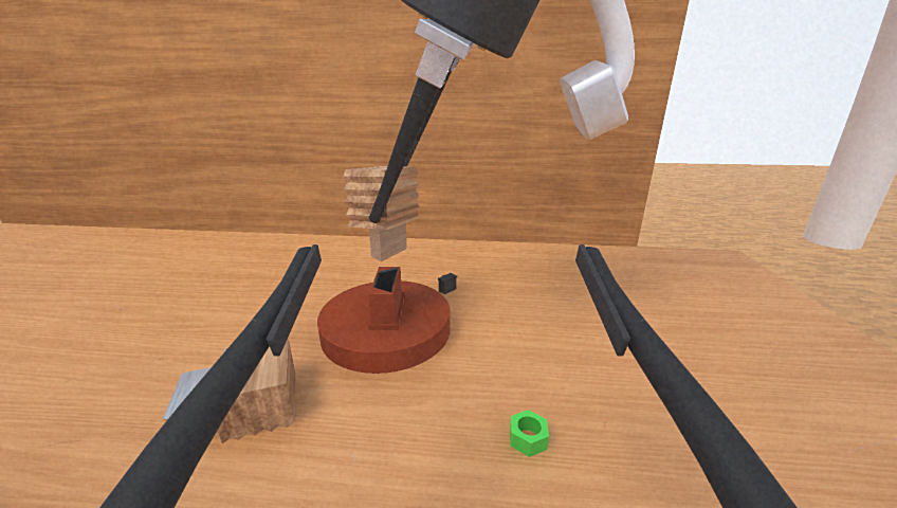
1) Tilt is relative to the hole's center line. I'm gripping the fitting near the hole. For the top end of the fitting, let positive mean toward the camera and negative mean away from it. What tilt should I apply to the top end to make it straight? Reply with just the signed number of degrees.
8.2
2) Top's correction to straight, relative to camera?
8.2° toward the camera.
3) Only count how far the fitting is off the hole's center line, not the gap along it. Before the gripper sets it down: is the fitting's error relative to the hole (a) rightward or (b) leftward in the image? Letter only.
a
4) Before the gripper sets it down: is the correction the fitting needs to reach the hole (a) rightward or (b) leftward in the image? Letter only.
b
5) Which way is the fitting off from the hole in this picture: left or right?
right
